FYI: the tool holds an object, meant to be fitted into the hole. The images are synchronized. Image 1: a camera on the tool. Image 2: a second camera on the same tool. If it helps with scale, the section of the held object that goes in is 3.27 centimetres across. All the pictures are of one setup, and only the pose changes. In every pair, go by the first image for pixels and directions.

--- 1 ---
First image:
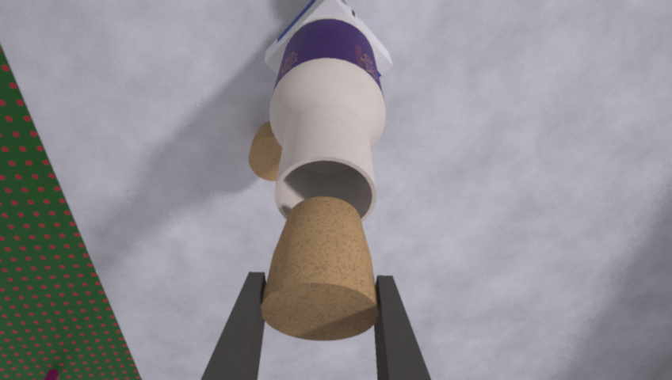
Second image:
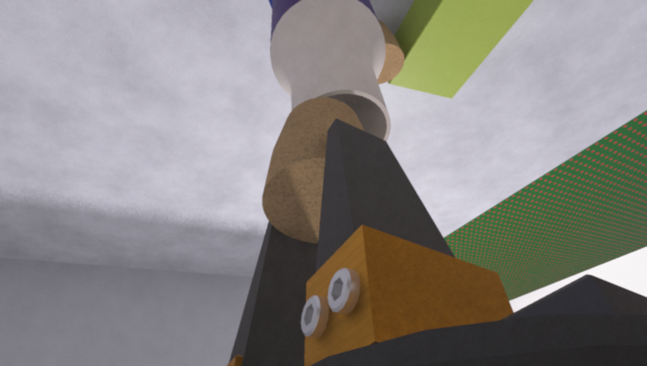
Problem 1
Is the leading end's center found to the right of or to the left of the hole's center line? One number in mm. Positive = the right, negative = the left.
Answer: 0
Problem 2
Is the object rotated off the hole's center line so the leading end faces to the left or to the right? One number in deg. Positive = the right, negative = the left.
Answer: 1

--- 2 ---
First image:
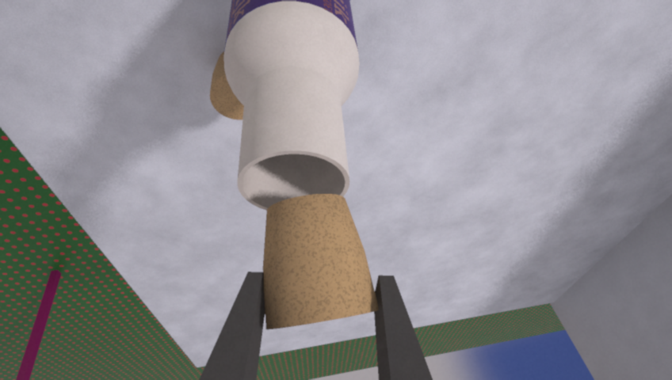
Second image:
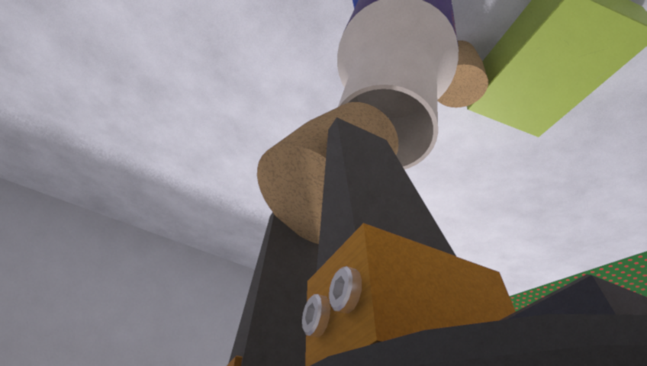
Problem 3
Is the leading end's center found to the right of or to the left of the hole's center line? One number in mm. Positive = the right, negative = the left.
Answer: 4
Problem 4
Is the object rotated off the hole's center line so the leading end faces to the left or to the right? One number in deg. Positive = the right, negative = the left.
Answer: -7

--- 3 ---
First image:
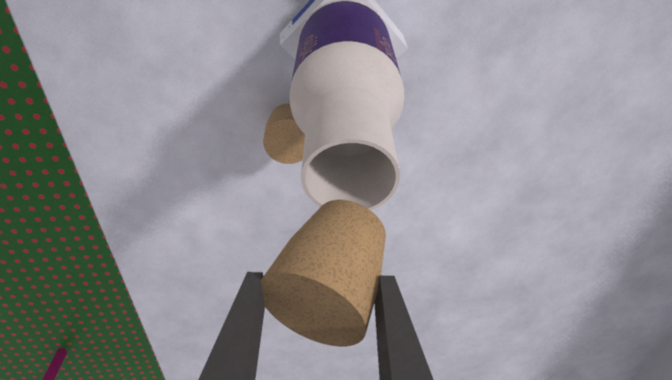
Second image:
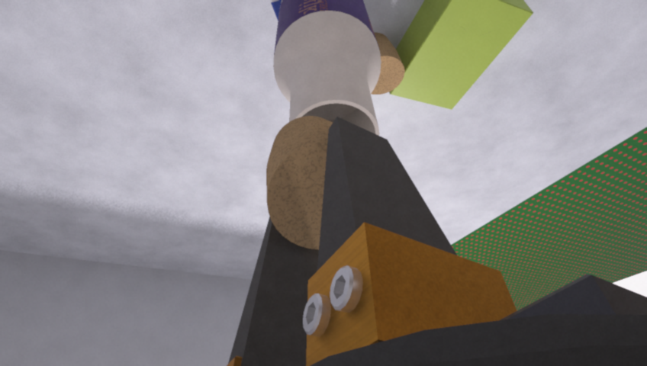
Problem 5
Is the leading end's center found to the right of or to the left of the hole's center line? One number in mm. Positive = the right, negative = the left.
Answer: -1
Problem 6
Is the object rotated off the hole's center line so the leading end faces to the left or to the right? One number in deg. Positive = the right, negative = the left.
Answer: 21

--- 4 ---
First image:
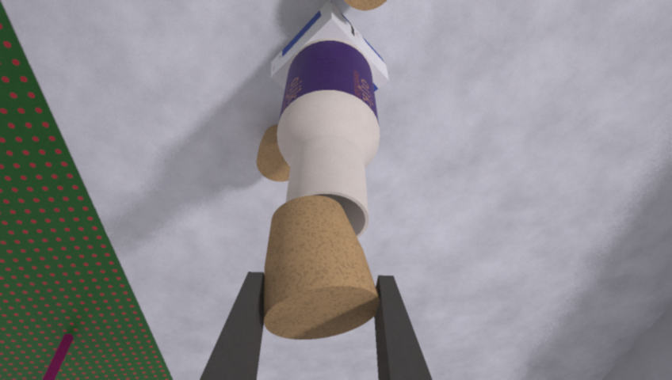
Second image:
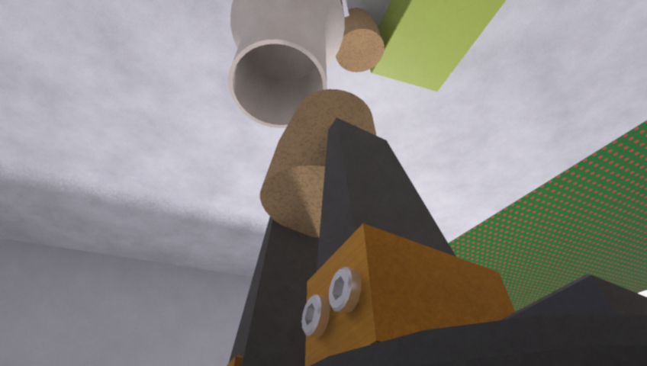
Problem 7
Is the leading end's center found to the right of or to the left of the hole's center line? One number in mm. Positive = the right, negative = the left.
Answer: -7
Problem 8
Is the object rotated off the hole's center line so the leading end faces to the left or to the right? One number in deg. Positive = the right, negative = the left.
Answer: -10
